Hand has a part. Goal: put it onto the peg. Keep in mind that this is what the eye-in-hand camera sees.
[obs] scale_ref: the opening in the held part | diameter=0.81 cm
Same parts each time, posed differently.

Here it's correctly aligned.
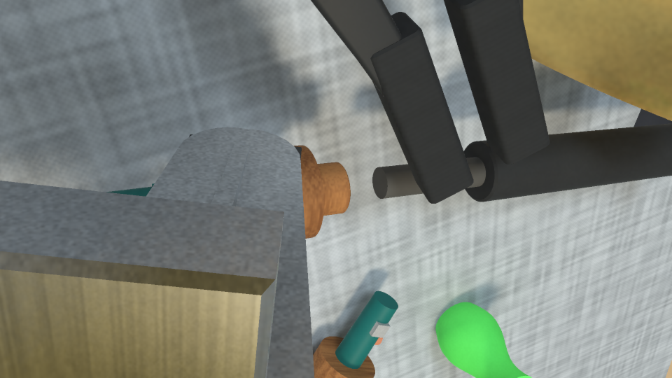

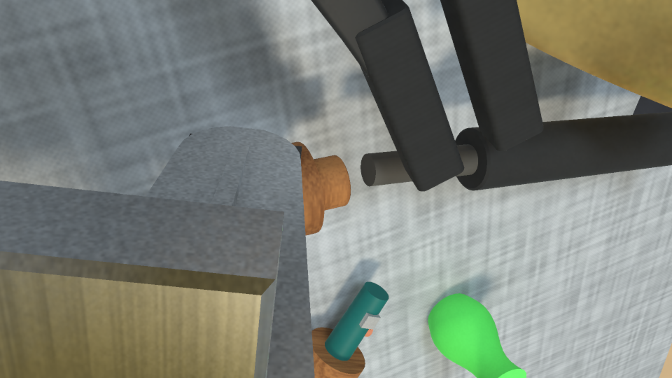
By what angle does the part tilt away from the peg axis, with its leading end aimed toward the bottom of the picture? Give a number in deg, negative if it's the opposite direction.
-5
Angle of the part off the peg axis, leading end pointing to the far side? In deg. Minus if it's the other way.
-2

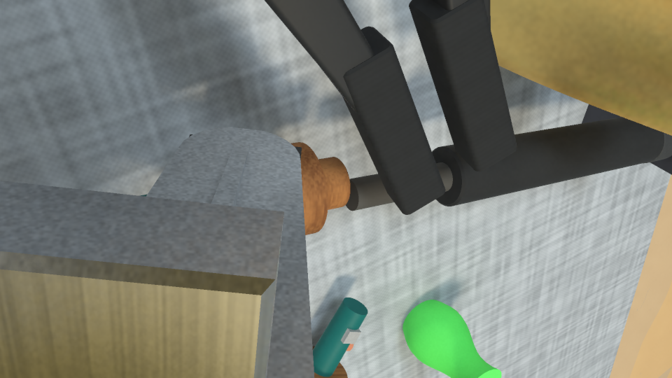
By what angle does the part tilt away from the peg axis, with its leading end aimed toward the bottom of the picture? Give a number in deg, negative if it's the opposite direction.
0
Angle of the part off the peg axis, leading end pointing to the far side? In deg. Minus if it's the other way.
0

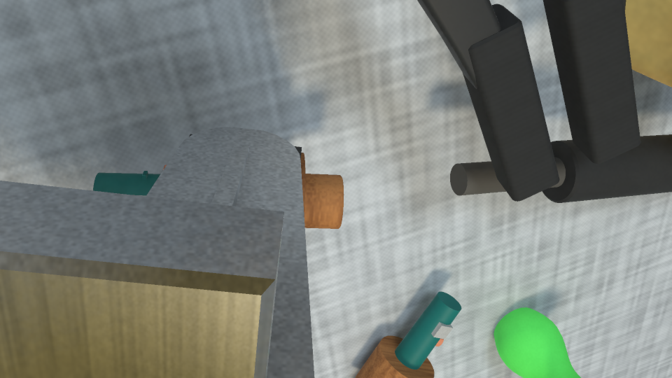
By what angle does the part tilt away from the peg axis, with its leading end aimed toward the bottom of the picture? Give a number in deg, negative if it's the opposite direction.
+7
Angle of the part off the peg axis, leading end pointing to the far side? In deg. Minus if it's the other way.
-14

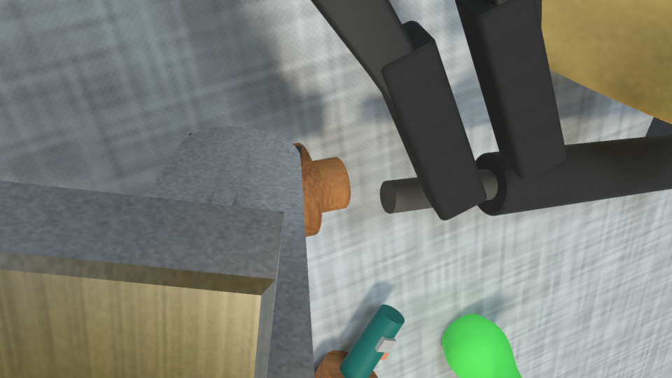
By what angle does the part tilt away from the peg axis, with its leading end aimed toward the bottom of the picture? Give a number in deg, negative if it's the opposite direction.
-4
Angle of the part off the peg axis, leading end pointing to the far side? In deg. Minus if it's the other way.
-5

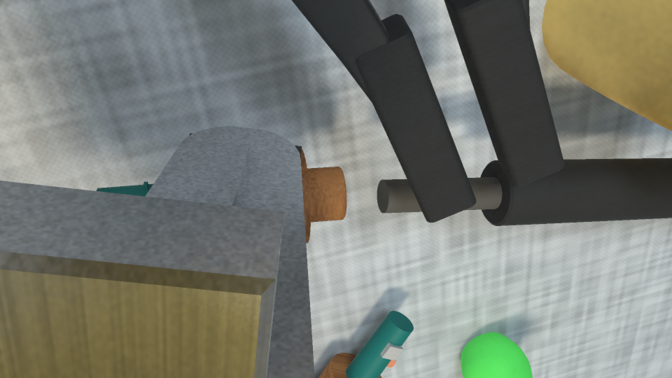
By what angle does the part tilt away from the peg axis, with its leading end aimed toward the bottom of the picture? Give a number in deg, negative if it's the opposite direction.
-2
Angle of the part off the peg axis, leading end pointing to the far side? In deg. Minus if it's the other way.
-6

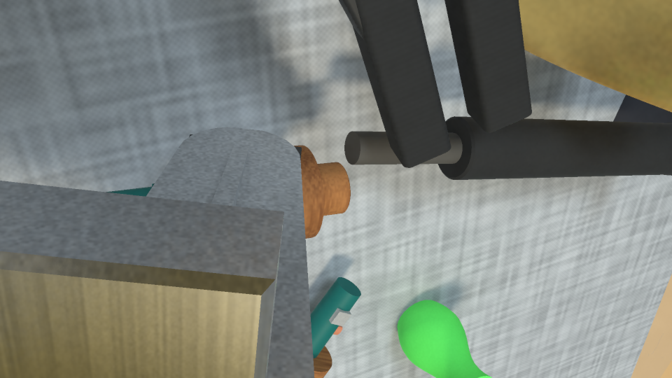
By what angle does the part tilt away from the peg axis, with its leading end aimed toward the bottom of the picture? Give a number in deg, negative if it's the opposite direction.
-5
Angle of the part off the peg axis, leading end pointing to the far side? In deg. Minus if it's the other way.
-3

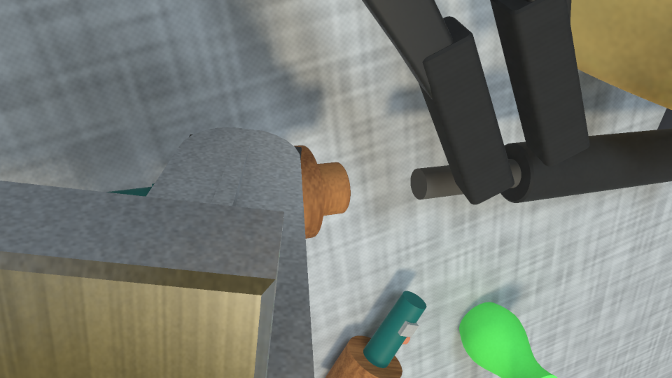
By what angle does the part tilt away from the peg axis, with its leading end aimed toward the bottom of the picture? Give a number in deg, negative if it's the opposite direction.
0
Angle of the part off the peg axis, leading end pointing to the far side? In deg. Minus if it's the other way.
0
